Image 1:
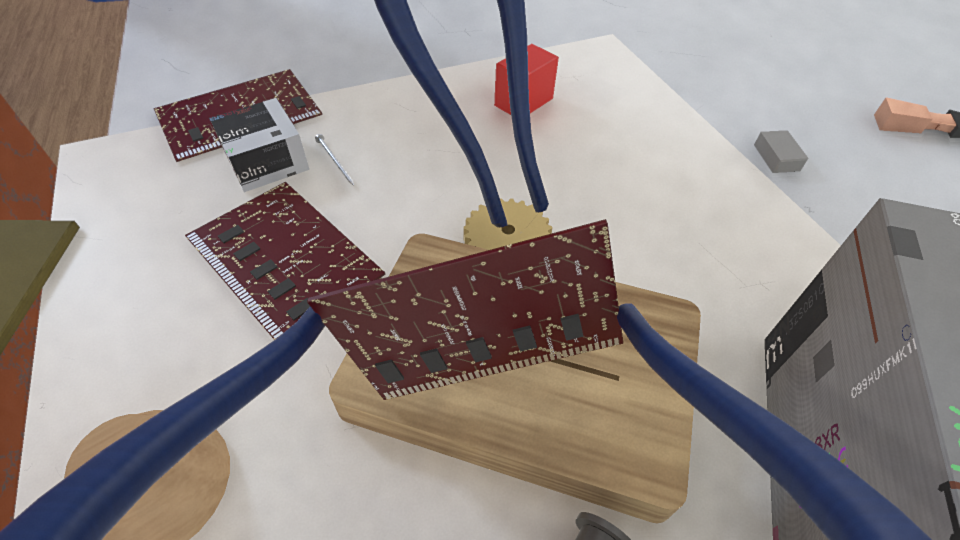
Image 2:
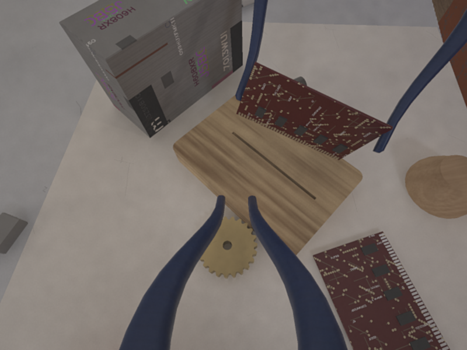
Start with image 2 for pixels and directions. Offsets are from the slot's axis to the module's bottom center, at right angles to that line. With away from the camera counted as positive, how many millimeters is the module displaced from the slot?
15.5 mm
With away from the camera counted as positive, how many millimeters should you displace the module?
-15.5 mm
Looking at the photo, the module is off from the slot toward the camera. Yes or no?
No
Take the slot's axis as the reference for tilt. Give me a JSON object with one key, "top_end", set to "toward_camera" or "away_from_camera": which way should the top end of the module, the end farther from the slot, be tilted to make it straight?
{"top_end": "away_from_camera"}
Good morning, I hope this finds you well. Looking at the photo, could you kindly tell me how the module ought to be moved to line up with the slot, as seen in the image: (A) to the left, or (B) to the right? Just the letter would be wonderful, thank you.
A
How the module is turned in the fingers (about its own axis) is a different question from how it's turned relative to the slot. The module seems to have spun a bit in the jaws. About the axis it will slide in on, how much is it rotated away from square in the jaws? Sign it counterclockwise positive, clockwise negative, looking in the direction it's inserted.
6°
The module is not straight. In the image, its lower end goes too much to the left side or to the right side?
left
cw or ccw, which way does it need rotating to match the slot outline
cw
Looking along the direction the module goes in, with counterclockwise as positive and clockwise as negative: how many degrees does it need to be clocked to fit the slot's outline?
-24°
